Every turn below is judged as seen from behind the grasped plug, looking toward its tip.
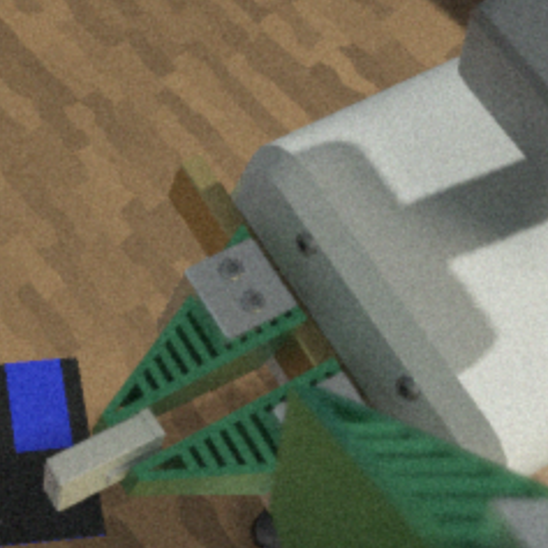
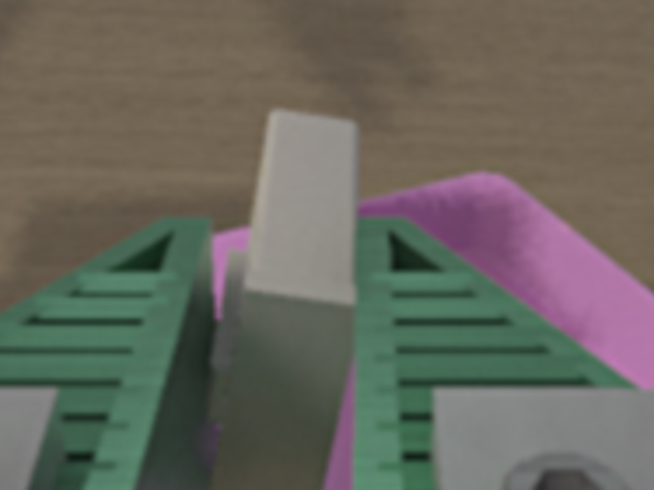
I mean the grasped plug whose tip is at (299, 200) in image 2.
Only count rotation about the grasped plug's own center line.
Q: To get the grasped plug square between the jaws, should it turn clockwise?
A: no
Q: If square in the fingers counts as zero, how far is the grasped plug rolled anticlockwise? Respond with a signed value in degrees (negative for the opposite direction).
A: -10.3
